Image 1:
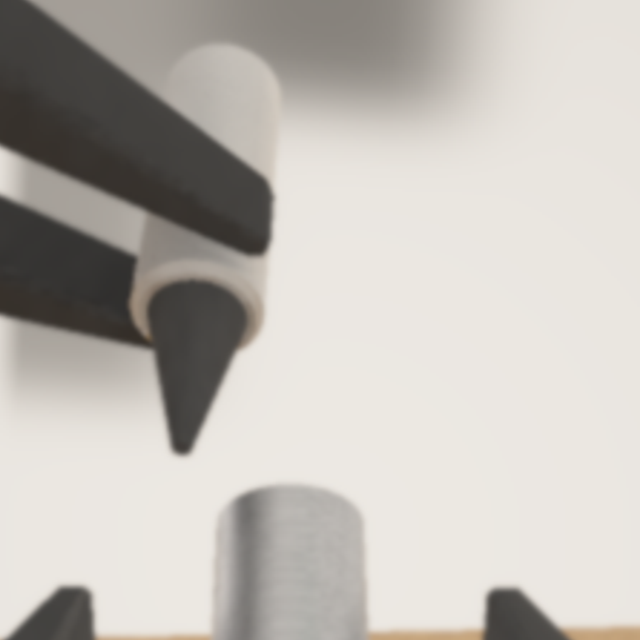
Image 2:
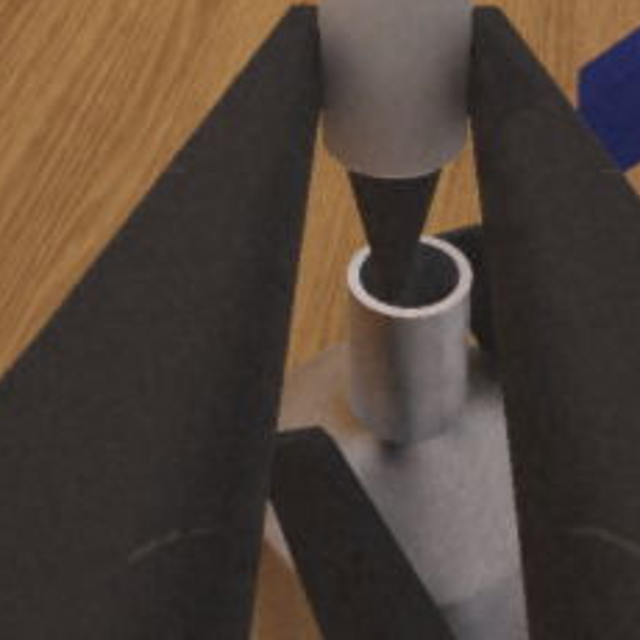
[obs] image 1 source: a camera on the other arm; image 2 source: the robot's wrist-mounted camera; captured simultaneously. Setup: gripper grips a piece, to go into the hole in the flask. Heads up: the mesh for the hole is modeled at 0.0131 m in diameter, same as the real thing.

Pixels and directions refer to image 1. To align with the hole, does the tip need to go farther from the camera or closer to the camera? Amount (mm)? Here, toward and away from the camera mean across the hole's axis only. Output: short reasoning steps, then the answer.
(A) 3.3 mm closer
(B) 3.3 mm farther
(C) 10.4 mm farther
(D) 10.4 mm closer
Image 1: tip at [181, 449], hole at [290, 527]
Image 2: tip at [393, 293], hole at [409, 273]
Let g be the gap along the axis, d the offset away from image 1's camera, and s the offset to the right in image 1
s ≈ -11.9 mm
In image 1 it looks 8.4 mm out along the axis: 0.82 g - 0.57 d - 0.03 s = 8.4
In image 2 it looks -1.9 mm across the axis (right is positive): -0.91 d + 0.41 s = -1.9
Solving: g = 7.5 mm, d = -3.3 mm
Answer: B
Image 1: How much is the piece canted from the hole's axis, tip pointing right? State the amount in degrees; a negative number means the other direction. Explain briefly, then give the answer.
Tip at [181, 449]
50 mm back along its center line: [216, 156]
If it were straight, that would be at [203, 151]
The difference has a component of 13.6 px right
At about 7.62 px/mm, that's 13.6 / 7.62 = 1.8 mm
Its back end leans asin(1.8 / 50) = 2° that way, so its tip points left
Answer: -2
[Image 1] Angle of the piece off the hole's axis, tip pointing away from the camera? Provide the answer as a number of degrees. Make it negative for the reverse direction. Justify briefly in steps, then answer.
Tip at [181, 449]
50 mm back along its center line: [216, 156]
If it were straight, that would be at [203, 151]
The difference has a component of 4.5 px farther from the camera
At about 6.35 px/mm, that's 4.5 / 6.35 = 0.7 mm
Its back end leans asin(0.7 / 50) = 1° that way, so its tip points closer to the camera
Answer: -1
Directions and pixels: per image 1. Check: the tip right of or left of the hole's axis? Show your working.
Tip at [181, 449], hole at [290, 527]
Gap along the axis ≈ 7.3 mm
Pushed straight in, it lands at [177, 505]
Its miss has a component of 113.8 px left
Scale that way ≈ 9.54 px/mm
Offset = 113.8 / 9.54 = 11.9 mm
Answer: Left
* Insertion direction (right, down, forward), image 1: [0.01, 0.83, -0.56]
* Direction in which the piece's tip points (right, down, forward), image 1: [-0.02, 0.82, -0.57]
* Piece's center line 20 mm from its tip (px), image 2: [394, 142]
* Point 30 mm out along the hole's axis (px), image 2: [412, 68]
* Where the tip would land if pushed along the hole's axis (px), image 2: [392, 342]
